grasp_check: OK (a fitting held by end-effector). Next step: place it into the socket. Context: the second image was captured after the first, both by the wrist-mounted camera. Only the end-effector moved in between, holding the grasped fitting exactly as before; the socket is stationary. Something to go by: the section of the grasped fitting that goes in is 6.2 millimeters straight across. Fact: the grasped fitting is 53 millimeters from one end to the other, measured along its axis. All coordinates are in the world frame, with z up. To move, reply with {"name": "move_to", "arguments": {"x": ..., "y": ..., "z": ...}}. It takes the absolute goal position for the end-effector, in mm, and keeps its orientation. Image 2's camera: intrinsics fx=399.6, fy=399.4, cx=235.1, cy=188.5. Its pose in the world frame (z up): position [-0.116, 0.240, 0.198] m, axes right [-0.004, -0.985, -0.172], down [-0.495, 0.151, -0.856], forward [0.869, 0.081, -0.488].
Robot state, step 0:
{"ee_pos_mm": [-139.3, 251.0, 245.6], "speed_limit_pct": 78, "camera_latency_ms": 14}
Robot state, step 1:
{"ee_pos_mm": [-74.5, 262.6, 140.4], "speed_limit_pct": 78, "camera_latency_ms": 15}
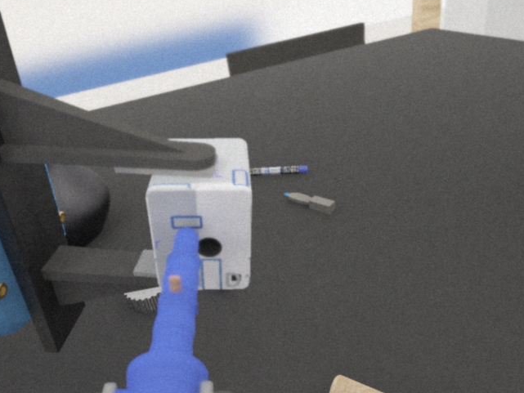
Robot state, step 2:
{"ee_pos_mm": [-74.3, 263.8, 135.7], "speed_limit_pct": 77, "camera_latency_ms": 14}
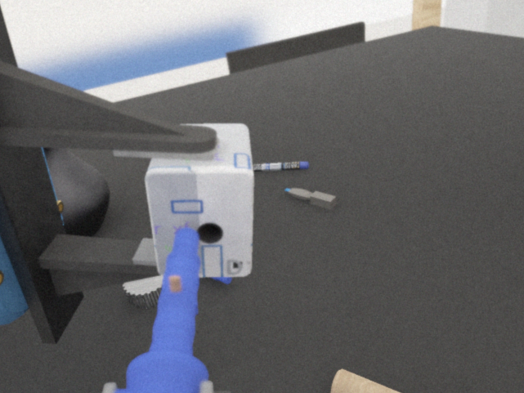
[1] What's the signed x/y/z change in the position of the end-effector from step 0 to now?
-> [65.0, 12.8, -109.9]

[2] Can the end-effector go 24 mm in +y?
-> {"name": "move_to", "arguments": {"x": -74.3, "y": 287.8, "z": 135.7}}
